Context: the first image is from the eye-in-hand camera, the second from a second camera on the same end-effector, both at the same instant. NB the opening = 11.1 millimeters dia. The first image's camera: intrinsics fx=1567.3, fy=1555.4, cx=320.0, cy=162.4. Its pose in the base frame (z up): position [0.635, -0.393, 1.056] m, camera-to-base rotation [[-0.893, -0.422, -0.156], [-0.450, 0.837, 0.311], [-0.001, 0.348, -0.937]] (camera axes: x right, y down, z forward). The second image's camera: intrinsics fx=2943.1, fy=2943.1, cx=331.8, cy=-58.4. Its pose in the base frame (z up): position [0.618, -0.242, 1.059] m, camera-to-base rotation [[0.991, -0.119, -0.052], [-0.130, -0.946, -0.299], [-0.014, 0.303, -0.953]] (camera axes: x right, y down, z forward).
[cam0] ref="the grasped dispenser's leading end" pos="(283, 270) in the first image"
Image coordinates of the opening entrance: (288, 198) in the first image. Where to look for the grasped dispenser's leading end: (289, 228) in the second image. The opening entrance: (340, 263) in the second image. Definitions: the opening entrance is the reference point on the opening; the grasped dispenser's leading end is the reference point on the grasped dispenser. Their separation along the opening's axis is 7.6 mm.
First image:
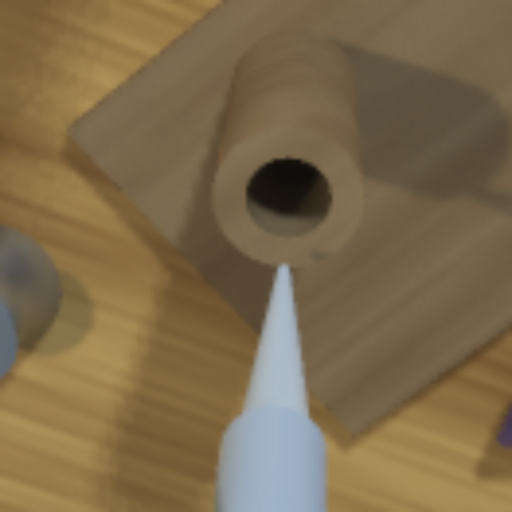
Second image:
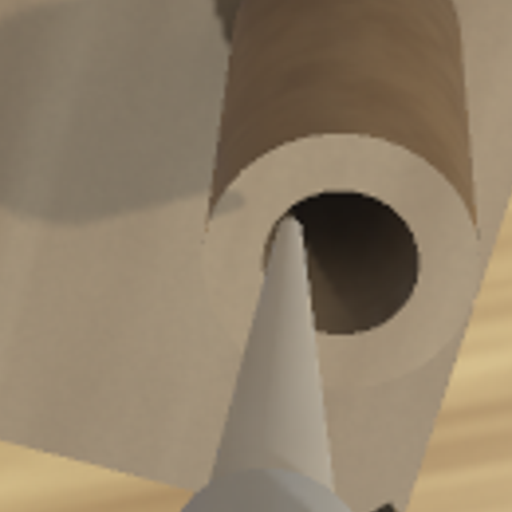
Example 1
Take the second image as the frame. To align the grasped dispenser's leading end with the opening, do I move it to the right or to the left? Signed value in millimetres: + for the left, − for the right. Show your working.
Tip at (289, 228), opening at (340, 263)
Gap along the axis ≈ 7.6 mm
Pushed straight in, it lands at (292, 185)
Its miss has a component of 51.8 px to the left
Scale that way ≈ 14.32 px/mm
Offset = 51.8 / 14.32 = 3.6 mm
Answer: -3.6

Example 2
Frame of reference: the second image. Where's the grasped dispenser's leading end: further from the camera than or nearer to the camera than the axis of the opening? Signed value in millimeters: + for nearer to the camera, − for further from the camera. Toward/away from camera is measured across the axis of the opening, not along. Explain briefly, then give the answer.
The second image: tip at (289, 228), opening at (340, 263)
The first image: tip at (283, 270), opening at (288, 198)
Let g be the gap along the axis, d the offset away from the second image's camera, and s the offset to the right in the second image
s ≈ -3.6 mm
In the second image it looks -2.2 mm out along the axis: 0.4 g + 0.91 d + 0.02 s = -2.2
In the first image it looks 9.1 mm out along the axis: 0.37 g - 0.77 d - 0.51 s = 9.1
Solving: g = 7.7 mm, d = -5.7 mm
Answer: 5.7
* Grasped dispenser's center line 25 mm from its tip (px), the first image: (278, 363)
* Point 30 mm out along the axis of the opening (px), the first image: (283, 298)
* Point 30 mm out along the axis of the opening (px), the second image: (335, 465)
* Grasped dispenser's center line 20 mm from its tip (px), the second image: (280, 359)
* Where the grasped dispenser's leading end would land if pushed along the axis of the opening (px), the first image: (284, 246)

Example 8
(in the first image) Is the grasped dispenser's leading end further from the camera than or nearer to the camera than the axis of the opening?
Further

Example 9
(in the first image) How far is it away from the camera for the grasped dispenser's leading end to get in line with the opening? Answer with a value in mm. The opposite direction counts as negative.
-6.7
